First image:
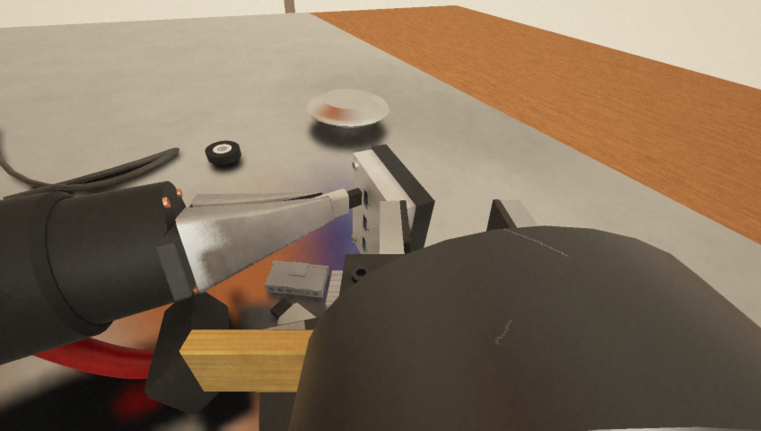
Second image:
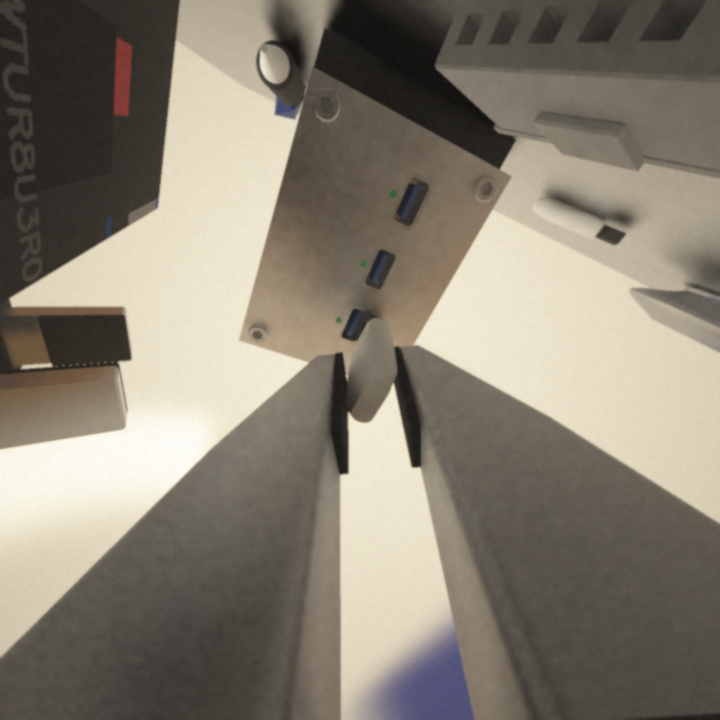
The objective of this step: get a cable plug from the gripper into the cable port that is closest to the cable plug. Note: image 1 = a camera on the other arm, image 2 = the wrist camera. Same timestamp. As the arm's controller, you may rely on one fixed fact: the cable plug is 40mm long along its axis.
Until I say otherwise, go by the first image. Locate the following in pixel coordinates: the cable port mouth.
(366, 199)
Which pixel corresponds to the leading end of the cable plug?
(360, 196)
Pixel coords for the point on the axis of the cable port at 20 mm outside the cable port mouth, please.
(334, 206)
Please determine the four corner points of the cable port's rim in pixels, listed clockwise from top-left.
(364, 189), (368, 194), (367, 209), (363, 203)
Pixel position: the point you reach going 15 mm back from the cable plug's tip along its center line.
(337, 203)
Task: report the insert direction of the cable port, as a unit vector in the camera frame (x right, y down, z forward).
[0.91, -0.23, 0.33]
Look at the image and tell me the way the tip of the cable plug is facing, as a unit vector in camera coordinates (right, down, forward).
[0.87, -0.32, 0.39]
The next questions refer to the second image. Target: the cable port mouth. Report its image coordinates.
(354, 325)
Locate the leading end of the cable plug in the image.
(370, 330)
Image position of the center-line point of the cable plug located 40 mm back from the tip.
(370, 402)
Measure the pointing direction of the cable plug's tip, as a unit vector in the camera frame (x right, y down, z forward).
[0.04, -0.46, 0.89]
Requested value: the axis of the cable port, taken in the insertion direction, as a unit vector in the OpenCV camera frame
[-0.05, -0.51, 0.86]
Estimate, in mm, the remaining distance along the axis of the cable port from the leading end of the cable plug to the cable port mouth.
2 mm
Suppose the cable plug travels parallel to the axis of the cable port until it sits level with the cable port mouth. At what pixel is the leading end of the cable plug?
(369, 328)
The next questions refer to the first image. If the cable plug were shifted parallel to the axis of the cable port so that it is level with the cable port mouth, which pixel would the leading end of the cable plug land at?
(362, 195)
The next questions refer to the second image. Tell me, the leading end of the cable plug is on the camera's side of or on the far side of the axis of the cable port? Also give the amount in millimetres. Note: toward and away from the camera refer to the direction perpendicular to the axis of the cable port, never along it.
far side, 2 mm
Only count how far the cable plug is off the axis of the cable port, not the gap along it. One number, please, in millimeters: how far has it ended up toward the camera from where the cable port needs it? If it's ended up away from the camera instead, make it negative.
-2 mm
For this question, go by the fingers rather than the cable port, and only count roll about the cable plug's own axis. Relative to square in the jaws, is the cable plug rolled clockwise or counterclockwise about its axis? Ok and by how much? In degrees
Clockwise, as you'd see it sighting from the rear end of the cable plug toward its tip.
clockwise, 32°
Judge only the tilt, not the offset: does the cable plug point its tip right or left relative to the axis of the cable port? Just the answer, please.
right
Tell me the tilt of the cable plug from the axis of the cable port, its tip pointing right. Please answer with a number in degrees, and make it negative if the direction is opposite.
5
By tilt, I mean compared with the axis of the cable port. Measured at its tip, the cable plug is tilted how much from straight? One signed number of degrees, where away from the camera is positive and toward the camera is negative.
+4°
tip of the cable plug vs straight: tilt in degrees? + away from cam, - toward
+4°
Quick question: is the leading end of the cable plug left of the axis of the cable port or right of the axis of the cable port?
right
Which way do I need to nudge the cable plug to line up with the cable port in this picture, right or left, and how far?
Left, 5 mm
